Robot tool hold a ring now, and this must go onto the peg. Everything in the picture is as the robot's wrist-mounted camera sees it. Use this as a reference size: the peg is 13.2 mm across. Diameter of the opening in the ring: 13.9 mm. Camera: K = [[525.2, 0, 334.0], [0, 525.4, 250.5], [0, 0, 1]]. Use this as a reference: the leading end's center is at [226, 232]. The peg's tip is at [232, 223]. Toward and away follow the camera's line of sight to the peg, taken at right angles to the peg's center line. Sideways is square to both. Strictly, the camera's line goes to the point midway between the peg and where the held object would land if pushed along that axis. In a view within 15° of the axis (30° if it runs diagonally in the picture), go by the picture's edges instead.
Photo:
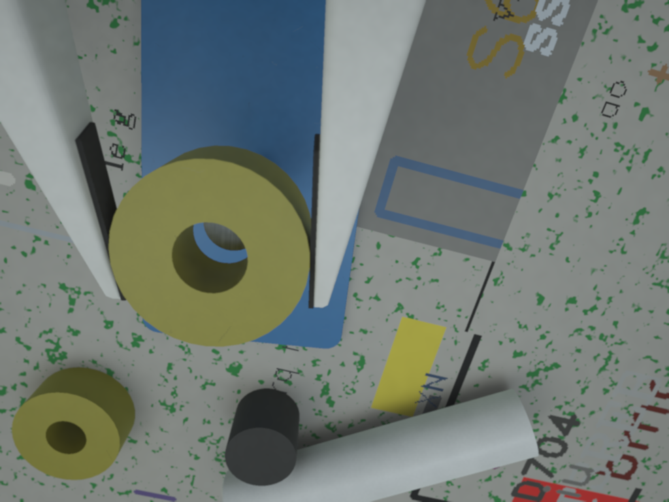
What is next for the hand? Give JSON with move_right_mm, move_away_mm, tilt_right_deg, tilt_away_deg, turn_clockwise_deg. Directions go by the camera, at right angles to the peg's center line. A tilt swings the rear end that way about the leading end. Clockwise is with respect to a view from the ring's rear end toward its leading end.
{"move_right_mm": 0.1, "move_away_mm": 0.2, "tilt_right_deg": 0, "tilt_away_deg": 0, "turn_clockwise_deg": 0}
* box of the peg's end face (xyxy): [203, 194, 261, 250]
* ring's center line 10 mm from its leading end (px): [216, 247]
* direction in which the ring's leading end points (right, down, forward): [-0.01, -0.33, 0.94]
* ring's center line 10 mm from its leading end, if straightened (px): [216, 247]
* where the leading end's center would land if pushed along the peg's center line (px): [232, 222]
